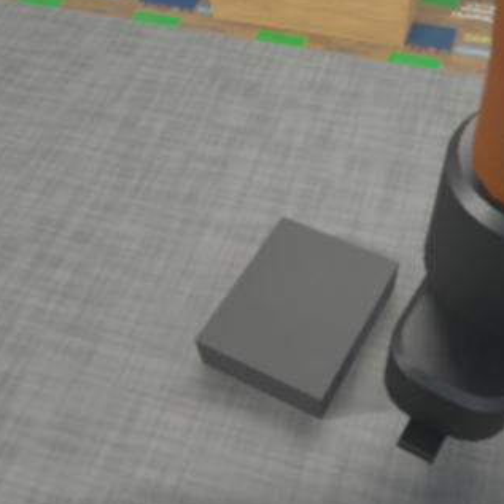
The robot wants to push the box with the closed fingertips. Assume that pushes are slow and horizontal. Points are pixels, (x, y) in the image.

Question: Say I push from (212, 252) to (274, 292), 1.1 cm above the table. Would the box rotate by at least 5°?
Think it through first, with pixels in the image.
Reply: In the image, it goes mostly right.
The center of mass is at (300, 312).
The push's line passes through the center of mass.
Pushing right, through the center of mass, slides it with almost no turn.
Answer: No
